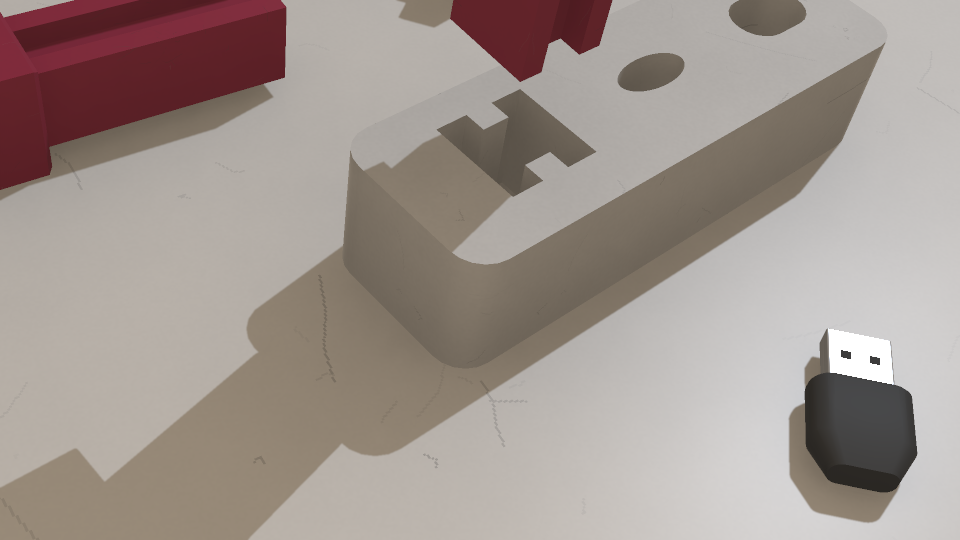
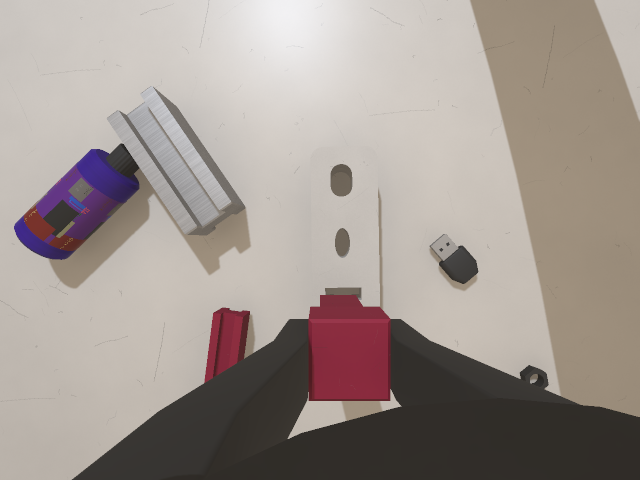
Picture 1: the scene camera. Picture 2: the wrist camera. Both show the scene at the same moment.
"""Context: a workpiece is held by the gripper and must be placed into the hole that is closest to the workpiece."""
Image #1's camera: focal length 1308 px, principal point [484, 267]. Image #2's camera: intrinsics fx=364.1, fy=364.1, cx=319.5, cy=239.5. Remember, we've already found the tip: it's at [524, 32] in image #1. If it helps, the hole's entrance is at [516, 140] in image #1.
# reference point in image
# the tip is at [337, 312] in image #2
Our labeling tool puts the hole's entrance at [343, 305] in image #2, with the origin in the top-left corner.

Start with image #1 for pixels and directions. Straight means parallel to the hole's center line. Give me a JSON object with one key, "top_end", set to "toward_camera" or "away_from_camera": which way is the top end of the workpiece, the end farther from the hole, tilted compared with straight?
{"top_end": "toward_camera"}

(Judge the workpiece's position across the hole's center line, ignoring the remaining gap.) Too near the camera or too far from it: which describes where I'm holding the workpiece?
Too far from it.

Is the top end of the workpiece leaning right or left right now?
Right

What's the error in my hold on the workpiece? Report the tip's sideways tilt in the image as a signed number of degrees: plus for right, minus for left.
-1.9°

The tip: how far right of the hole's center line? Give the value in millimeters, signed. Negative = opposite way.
-2.2

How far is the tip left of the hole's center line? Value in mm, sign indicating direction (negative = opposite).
+2.2
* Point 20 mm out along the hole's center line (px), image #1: [534, 50]
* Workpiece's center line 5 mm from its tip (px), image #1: [530, 8]
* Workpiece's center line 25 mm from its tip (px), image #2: [340, 324]
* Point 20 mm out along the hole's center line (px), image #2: [344, 312]
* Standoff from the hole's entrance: 21.5 mm
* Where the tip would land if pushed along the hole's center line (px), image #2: [337, 305]
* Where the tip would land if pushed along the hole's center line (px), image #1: [506, 129]

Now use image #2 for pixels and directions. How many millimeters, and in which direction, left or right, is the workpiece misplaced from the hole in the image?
3.2 mm, left

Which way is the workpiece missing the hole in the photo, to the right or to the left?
It's missing it to the left.
